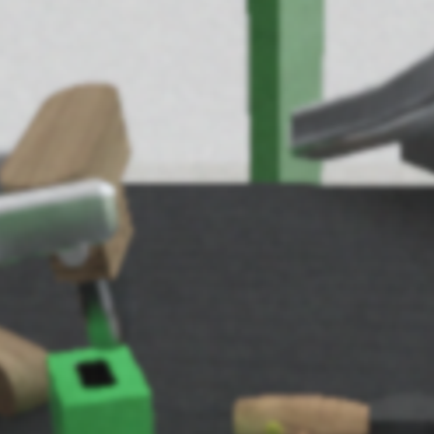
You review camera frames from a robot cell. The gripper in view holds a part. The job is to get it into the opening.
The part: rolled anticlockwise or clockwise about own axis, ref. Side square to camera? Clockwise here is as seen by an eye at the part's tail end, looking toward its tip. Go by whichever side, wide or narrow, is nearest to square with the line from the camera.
clockwise
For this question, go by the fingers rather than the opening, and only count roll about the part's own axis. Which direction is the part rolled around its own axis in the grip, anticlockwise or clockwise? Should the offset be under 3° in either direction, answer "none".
clockwise
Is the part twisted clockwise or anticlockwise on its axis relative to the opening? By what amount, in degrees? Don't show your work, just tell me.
clockwise, 25°
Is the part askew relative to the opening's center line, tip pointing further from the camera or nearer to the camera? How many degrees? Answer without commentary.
further, 13°
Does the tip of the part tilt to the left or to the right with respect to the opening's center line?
right
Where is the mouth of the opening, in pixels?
(95, 373)
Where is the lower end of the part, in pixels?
(114, 329)
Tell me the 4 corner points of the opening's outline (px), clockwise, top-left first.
(72, 361), (105, 356), (119, 385), (83, 391)
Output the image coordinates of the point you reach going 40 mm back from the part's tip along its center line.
(69, 157)
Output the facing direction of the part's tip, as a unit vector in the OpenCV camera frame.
[0.17, 0.77, 0.62]
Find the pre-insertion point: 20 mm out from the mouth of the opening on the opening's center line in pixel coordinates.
(87, 284)
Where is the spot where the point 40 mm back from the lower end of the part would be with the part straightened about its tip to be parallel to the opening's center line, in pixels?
(99, 138)
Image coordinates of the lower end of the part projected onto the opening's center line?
(91, 333)
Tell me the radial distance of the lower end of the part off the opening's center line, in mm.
4.9 mm
